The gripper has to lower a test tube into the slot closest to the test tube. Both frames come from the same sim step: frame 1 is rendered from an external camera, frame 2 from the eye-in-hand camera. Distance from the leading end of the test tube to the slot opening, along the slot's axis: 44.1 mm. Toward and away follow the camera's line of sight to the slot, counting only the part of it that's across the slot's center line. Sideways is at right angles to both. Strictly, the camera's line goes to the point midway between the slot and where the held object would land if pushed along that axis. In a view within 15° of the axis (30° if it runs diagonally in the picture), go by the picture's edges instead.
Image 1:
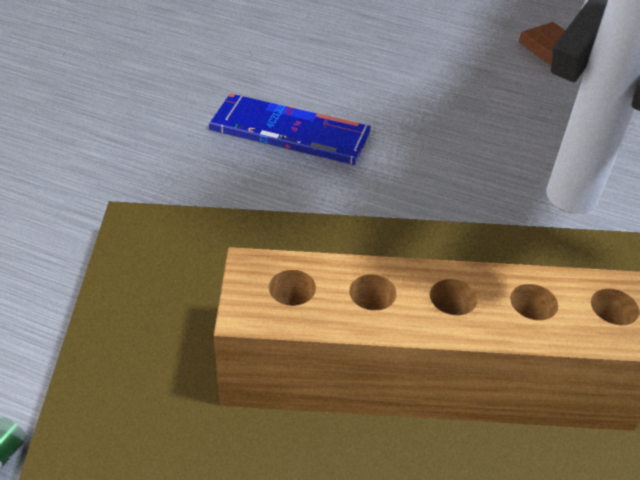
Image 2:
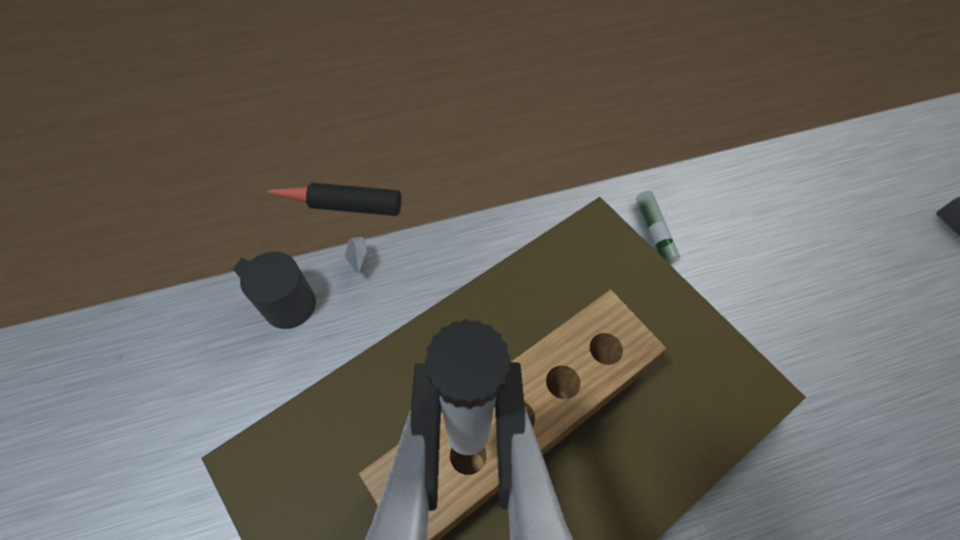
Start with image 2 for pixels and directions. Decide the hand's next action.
It's lined up and straight, so slide it straight in.

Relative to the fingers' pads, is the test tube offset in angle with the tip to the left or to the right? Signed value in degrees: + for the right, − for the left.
0
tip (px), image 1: [571, 198]
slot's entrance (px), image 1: [534, 301]
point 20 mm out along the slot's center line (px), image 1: [549, 258]
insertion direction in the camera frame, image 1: [-0.04, 0.69, 0.72]
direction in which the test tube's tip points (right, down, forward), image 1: [-0.04, 0.69, 0.72]
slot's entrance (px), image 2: [468, 455]
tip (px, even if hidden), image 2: [468, 433]
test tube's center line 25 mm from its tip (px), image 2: [468, 415]
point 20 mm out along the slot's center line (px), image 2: [468, 446]
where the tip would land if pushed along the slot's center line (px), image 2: [468, 455]
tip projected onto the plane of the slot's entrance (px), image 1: [534, 301]

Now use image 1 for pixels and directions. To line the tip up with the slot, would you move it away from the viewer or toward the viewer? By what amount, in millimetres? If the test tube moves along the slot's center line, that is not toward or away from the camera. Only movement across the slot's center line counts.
0.1 mm toward
